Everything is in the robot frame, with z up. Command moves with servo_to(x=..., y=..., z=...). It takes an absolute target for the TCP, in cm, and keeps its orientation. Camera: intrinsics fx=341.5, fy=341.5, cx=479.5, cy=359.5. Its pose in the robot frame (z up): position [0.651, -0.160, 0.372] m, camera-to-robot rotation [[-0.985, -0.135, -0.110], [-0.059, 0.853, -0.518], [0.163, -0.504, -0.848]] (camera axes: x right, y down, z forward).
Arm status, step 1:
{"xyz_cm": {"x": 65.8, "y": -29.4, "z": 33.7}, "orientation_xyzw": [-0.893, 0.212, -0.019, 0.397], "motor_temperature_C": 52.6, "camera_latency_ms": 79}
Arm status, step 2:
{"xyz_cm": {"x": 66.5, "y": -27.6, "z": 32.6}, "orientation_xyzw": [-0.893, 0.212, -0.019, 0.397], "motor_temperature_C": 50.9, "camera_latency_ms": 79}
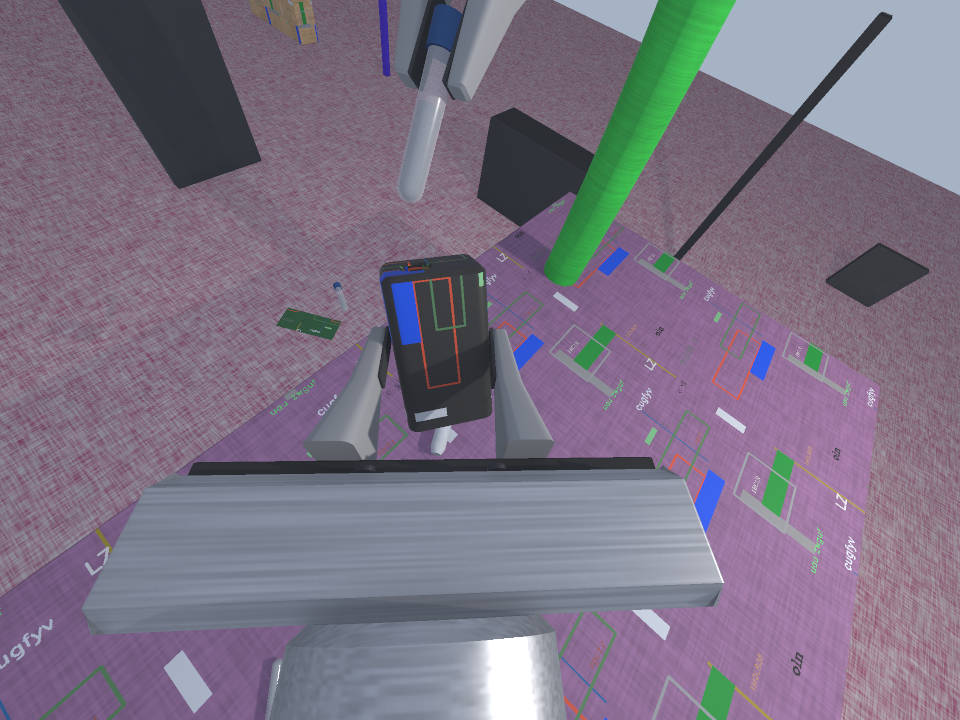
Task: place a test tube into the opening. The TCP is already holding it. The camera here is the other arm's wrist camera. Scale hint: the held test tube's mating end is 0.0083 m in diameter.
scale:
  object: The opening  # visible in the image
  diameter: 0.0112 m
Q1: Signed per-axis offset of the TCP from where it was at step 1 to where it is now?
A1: {"x": 0.7, "y": 1.8, "z": -1.1}
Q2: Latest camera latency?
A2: 79 ms
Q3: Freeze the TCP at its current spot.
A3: servo_to(x=66.5, y=-27.6, z=32.6)
